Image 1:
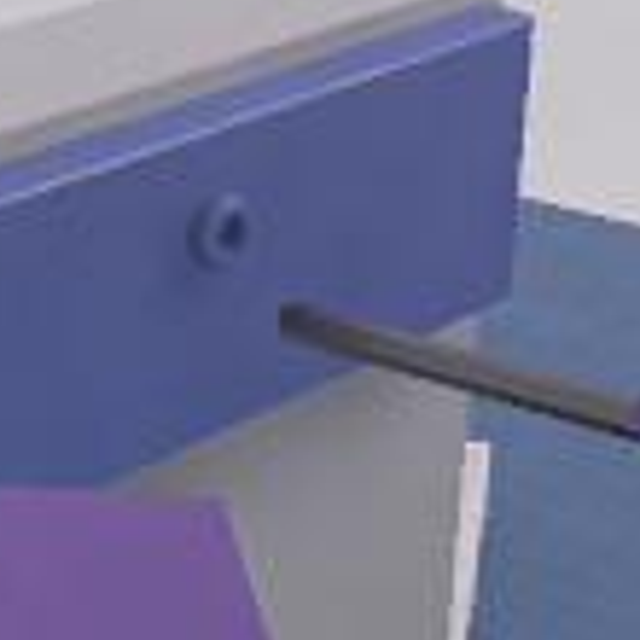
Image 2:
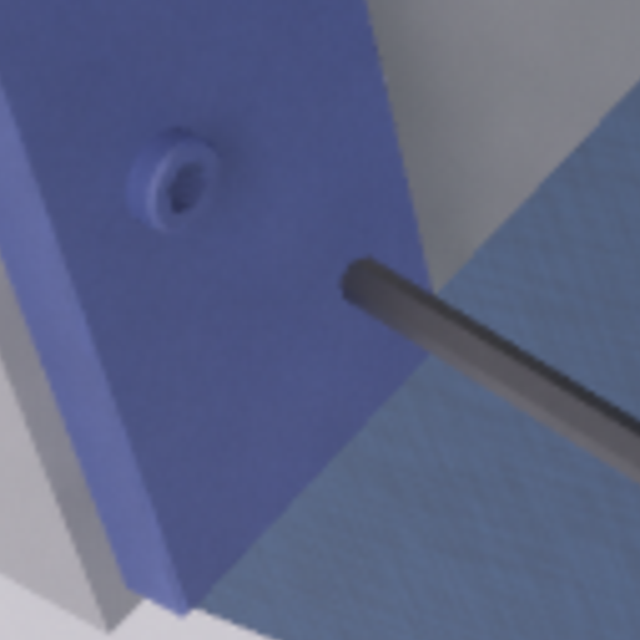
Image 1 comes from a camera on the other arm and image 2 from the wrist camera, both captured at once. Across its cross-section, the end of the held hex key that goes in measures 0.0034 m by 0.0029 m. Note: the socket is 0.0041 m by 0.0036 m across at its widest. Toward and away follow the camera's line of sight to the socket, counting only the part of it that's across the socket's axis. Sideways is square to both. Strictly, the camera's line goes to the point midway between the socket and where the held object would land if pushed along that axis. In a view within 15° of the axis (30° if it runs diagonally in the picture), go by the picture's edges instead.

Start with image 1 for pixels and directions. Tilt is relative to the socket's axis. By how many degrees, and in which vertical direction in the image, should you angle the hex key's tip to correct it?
6° up
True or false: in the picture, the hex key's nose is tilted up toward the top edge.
False
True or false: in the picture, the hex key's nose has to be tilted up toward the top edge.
True
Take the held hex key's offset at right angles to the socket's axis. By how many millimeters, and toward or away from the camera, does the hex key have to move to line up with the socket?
3.3 mm away from the camera.
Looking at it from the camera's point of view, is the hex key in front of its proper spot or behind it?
front
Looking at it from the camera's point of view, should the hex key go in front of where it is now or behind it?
behind
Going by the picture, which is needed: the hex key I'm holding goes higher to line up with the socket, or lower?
higher
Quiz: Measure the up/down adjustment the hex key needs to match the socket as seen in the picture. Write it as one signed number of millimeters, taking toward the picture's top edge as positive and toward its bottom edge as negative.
+5.0 mm
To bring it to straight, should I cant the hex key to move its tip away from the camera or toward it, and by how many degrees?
Tip toward the camera, 4°
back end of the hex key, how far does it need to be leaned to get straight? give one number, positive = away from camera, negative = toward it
+4°
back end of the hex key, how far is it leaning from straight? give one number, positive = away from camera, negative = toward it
-4°
